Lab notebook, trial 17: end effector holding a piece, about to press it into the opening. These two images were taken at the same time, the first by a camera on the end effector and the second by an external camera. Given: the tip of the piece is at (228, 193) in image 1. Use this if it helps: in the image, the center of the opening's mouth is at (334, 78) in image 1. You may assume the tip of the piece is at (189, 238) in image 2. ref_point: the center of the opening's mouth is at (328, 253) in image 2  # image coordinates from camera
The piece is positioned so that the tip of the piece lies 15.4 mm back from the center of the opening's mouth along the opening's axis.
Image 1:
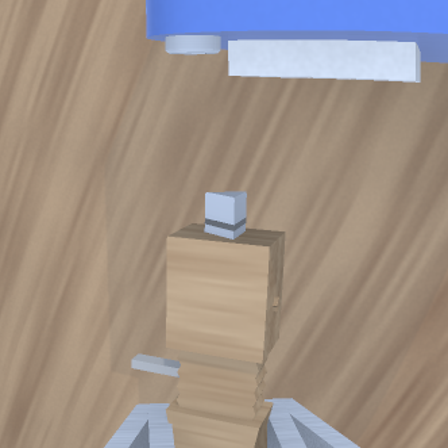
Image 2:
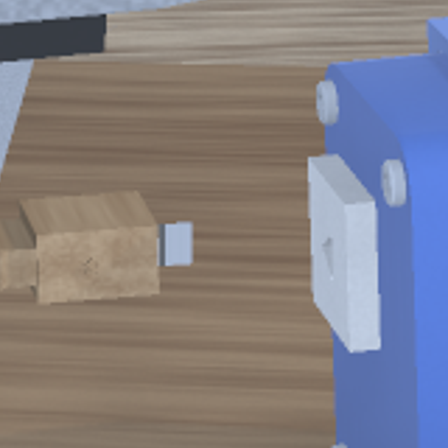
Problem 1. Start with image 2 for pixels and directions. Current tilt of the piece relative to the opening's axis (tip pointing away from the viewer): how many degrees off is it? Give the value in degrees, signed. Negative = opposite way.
1

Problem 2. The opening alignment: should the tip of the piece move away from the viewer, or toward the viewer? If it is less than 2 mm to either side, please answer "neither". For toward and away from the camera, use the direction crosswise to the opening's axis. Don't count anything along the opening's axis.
toward

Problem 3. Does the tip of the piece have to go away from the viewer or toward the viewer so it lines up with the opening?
toward

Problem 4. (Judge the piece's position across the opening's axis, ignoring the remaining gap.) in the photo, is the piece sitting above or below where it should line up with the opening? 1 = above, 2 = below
1

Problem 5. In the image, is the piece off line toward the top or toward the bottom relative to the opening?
Toward the top
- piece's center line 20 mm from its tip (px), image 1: (224, 335)
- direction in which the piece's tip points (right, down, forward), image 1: [-0.01, -0.98, -0.22]
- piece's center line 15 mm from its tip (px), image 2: (75, 247)
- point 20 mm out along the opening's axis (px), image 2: (175, 270)
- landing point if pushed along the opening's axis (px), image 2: (304, 226)
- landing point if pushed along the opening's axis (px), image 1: (229, 76)

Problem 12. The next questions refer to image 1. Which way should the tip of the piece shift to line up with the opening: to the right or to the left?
right

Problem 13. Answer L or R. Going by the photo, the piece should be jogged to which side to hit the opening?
R

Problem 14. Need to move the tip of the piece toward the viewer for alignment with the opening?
yes

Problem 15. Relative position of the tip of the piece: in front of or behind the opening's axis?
behind
